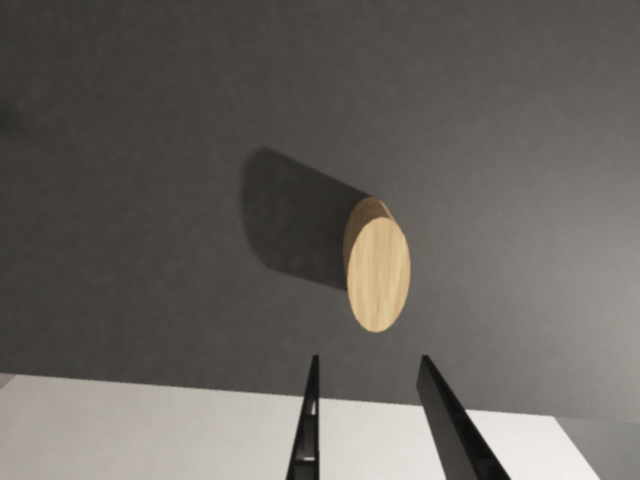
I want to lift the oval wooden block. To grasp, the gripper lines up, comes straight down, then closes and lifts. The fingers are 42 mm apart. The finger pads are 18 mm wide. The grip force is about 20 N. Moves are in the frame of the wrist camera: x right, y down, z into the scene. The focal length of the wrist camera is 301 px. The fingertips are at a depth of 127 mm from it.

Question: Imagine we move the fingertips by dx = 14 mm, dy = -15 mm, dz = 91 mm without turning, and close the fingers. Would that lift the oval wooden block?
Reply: Yes

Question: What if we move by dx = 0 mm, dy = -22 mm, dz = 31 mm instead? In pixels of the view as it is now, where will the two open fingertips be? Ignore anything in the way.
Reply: [319, 303] and [399, 303]

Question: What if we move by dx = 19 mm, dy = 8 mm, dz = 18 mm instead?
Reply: [358, 370] and [445, 370]

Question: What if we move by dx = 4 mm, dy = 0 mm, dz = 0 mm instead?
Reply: [328, 370] and [427, 370]

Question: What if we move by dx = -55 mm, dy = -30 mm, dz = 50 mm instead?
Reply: [225, 282] and [297, 283]
